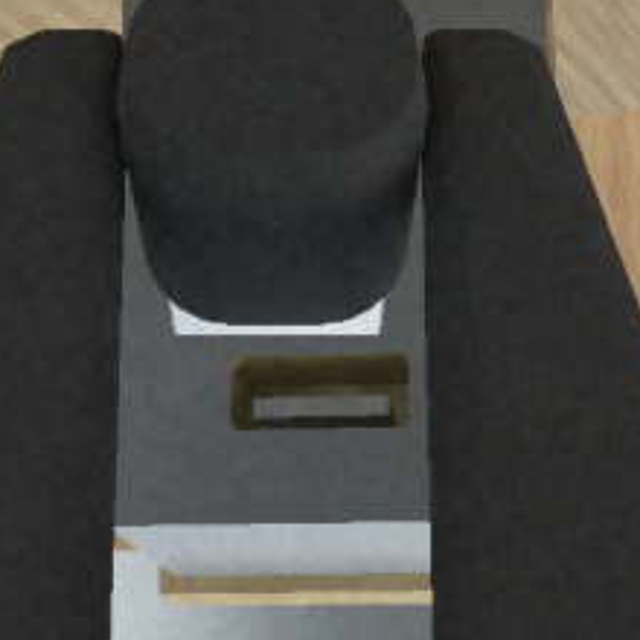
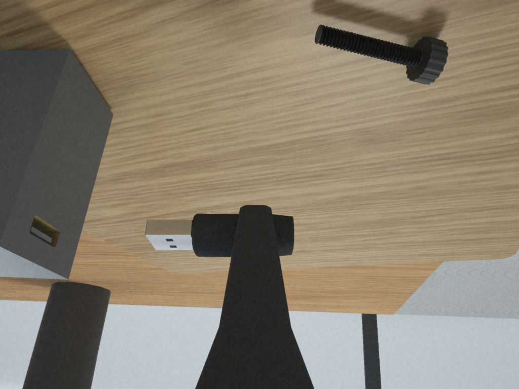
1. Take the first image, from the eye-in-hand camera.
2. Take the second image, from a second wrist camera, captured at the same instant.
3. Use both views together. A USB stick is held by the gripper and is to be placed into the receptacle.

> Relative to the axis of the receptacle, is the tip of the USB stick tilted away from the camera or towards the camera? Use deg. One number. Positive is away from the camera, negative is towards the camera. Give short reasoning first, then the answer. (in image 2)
If it were straight, the USB stick would be seen about 69° from end-on
It's seen about 75° from end-on
Its rear end leans 75 - 69 = 6° away from the camera, so its tip points towards the camera
Final answer: -6

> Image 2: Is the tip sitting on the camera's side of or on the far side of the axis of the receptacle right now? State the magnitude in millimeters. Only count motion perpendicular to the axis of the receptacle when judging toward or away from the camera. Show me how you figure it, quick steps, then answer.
Tip at (151, 235), receptacle at (45, 232)
Gap along the axis ≈ 30.2 mm
Pushed straight in, it lands at (45, 232)
Its miss has a component of 0.2 px away from the camera
Scale that way ≈ 2.26 px/mm
Offset = 0.2 / 2.26 = 0.1 mm
Final answer: 0.1 mm to the far side

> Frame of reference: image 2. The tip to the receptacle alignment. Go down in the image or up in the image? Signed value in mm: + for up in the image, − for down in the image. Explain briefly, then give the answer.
Tip at (151, 235), receptacle at (45, 232)
Gap along the axis ≈ 30.2 mm
Pushed straight in, it lands at (45, 232)
Its miss has a component of 0.0 px up in the image
Scale that way ≈ 3.62 px/mm
Offset = 0.0 / 3.62 = 0.0 mm
Final answer: 0.0

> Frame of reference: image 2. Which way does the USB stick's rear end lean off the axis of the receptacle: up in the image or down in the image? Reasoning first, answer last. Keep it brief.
Tip at (151, 235)
30 mm back along its center line: (261, 235)
If it were straight, that would be at (261, 238)
The difference has a component of 3.0 px up in the image
At about 3.76 px/mm, that's 3.0 / 3.76 = 0.8 mm
Its rear end leans asin(0.8 / 30) = 2° that way, so its tip points down in the image
Final answer: Up
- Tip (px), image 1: (277, 298)
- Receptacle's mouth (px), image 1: (319, 391)
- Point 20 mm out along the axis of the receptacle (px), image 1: (292, 334)
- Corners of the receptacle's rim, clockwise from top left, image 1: (230, 357), (408, 353), (409, 427), (230, 430)
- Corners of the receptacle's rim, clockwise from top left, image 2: (35, 214), (60, 231), (55, 248), (29, 232)
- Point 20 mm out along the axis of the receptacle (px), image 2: (114, 234)
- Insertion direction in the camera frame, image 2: [-0.99, -0.02, 0.10]
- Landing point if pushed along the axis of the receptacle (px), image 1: (320, 391)

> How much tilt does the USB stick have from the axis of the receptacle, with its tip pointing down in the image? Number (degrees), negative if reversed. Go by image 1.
3

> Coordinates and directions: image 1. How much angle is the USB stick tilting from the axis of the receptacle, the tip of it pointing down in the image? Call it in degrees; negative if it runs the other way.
3
